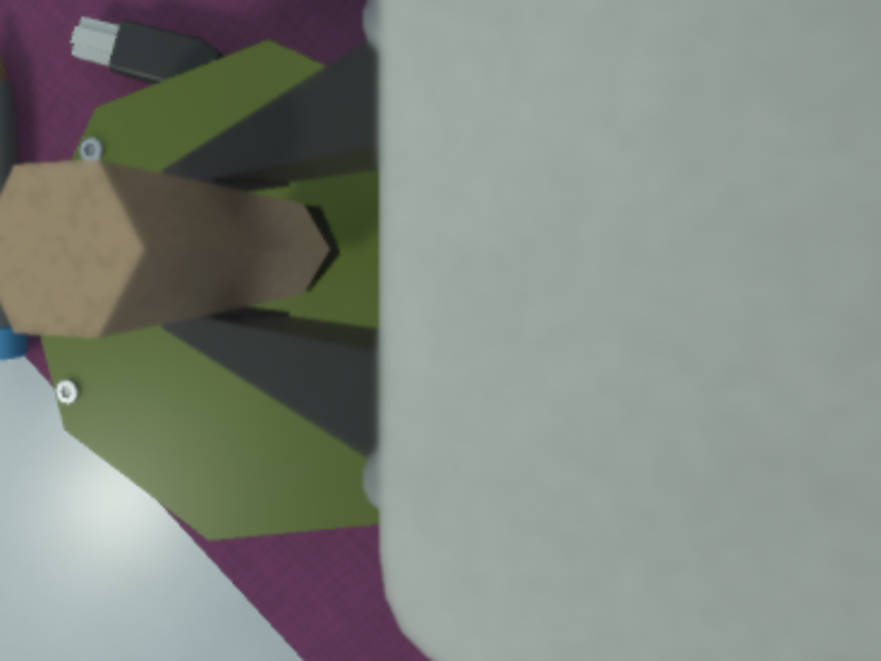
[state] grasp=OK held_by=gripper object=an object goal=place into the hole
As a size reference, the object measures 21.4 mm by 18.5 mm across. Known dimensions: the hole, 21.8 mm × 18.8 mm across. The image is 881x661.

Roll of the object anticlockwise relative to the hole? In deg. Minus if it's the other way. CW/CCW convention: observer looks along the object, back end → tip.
+8

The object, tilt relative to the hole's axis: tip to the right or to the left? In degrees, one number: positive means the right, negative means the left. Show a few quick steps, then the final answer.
Tip at (277, 249)
50 mm back along its center line: (180, 249)
If it were straight, that would be at (200, 264)
The difference has a component of 20.6 px to the left
At about 6.47 px/mm, that's 20.6 / 6.47 = 3.2 mm
Its back end leans asin(3.2 / 50) = 4° that way, so its tip points to the right
Answer: +4

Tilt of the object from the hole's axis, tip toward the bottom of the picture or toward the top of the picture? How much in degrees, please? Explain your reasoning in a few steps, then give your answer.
Tip at (277, 249)
50 mm back along its center line: (180, 249)
If it were straight, that would be at (200, 264)
The difference has a component of 14.7 px toward the top of the picture
At about 6.79 px/mm, that's 14.7 / 6.79 = 2.2 mm
Its back end leans asin(2.2 / 50) = 3° that way, so its tip points toward the bottom of the picture
Answer: Down, 3 deg

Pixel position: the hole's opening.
(290, 246)

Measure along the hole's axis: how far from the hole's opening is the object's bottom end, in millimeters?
Can't tell exactly when looking along the axis: probably 10 to 28 mm. A look from the side would settle it.

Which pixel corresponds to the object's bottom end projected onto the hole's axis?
(276, 249)

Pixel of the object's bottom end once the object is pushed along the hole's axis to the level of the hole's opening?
(290, 246)
